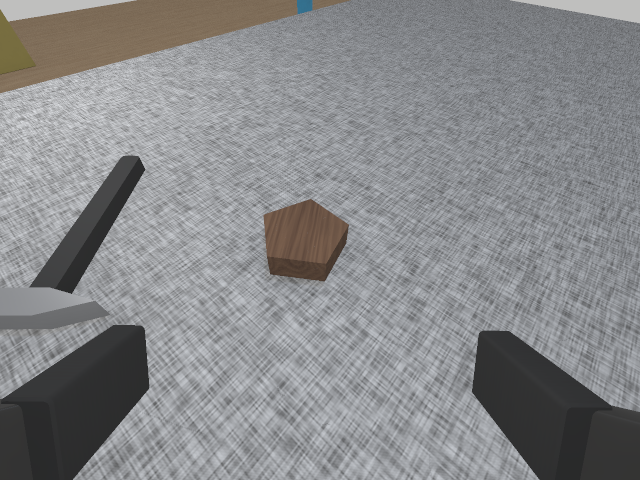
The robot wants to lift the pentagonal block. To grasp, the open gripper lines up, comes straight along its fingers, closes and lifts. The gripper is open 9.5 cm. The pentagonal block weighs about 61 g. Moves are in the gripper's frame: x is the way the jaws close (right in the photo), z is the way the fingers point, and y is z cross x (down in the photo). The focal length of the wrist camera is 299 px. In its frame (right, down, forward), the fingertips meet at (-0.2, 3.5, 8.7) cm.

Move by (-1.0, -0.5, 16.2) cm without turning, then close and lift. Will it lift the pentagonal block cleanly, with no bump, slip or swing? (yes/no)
yes

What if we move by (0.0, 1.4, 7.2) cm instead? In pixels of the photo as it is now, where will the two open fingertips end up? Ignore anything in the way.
(224, 307) and (402, 310)

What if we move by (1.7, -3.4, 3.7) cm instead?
(238, 225) and (477, 230)

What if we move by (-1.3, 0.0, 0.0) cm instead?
(100, 356) and (428, 361)
